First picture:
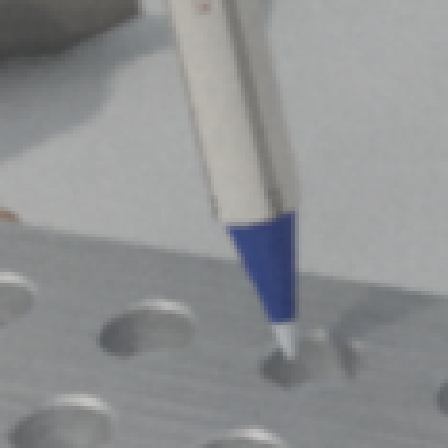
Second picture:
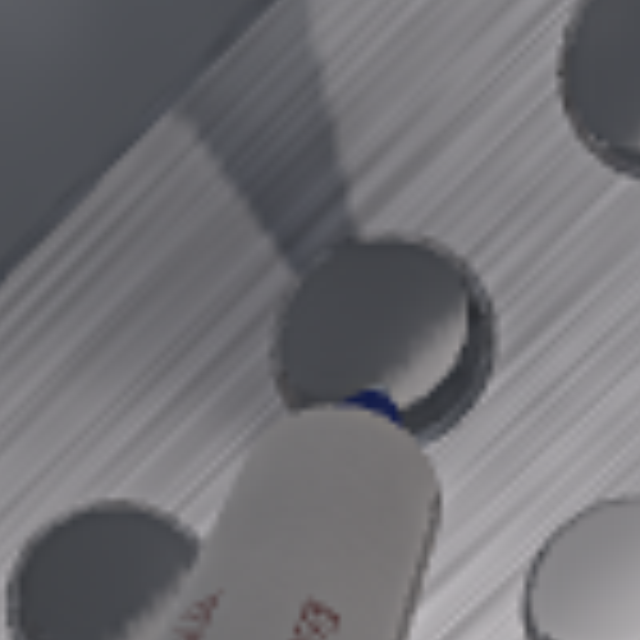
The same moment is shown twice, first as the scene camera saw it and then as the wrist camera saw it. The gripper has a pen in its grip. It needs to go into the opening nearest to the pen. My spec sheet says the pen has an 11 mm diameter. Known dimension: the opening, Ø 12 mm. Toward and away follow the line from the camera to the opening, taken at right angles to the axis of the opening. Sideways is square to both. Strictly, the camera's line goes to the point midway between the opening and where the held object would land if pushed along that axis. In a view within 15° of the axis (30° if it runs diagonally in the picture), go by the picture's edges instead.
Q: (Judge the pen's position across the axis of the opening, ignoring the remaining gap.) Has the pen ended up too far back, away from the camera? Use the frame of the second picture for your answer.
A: Yes

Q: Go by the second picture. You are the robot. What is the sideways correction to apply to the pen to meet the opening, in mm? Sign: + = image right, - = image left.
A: +1.3 mm
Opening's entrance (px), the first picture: (312, 359)
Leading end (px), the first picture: (291, 356)
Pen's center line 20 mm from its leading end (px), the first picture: (257, 202)
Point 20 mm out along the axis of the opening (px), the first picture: (301, 217)
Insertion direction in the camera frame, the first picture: [0.06, 0.86, 0.51]
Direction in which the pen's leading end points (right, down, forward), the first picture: [0.20, 0.92, 0.34]
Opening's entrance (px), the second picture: (383, 345)
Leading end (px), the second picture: (380, 392)
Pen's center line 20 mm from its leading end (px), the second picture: (336, 508)
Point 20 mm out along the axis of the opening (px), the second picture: (426, 434)
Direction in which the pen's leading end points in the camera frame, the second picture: [0.21, -0.48, 0.85]
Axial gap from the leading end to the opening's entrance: 1.2 mm
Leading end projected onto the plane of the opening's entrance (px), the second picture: (378, 387)
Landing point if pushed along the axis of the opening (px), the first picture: (292, 364)

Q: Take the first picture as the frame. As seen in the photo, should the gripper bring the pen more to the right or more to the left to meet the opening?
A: It should bring it more to the right.

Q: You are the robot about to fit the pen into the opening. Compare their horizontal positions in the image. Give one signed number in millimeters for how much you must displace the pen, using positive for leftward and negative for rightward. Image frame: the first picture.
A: -2.4 mm
